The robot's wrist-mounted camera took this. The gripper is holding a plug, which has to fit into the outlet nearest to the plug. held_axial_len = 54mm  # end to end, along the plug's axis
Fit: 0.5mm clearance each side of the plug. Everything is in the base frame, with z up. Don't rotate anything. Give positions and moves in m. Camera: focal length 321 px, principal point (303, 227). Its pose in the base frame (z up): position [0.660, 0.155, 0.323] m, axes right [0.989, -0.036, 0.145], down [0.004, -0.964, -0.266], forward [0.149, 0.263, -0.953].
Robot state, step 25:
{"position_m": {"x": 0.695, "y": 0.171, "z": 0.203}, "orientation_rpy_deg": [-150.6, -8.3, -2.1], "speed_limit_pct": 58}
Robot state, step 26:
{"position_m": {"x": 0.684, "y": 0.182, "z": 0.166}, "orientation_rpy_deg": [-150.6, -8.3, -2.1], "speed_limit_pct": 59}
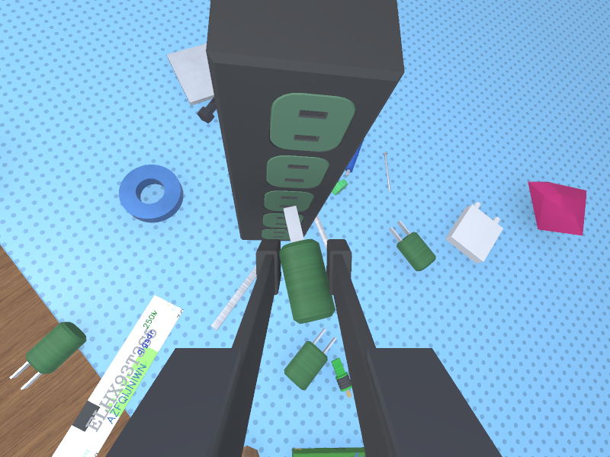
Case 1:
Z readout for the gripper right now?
0.166
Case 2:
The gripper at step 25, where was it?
{"x": 0.695, "y": 0.171, "z": 0.203}
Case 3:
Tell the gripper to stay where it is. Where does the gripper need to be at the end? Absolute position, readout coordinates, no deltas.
{"x": 0.684, "y": 0.182, "z": 0.166}
